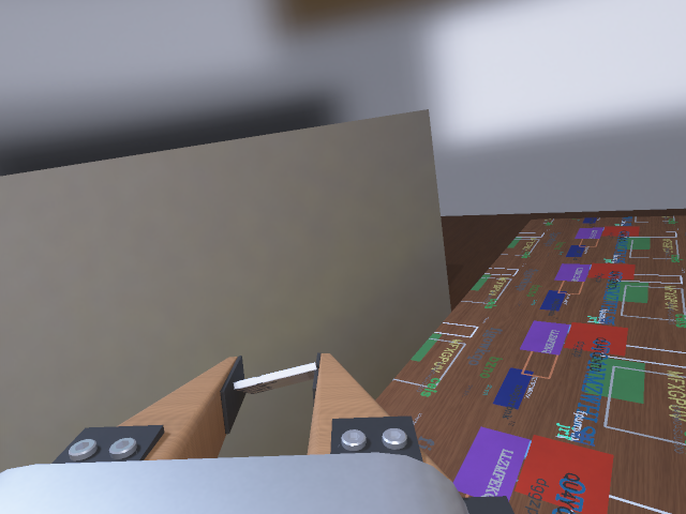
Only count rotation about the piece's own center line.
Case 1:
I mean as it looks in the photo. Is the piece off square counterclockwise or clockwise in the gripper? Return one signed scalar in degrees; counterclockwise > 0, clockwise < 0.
+12

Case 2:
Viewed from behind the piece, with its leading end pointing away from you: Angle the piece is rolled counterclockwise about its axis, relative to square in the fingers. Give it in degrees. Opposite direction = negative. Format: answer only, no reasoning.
+12

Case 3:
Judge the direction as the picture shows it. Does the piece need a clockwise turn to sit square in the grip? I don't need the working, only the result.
yes

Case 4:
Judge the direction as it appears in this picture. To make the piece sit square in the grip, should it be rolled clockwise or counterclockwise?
clockwise
